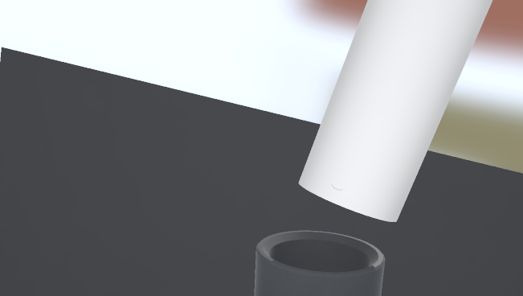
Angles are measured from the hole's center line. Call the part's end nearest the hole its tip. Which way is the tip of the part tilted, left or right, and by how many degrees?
Left, 16.6 degrees
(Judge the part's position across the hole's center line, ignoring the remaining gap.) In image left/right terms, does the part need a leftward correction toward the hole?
Yes
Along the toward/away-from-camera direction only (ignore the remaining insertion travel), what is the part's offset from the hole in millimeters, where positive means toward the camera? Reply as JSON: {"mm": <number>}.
{"mm": 1.3}
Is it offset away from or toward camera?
Toward
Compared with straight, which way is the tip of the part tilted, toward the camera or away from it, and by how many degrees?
Toward the camera, 4.2°
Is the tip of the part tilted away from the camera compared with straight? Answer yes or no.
no
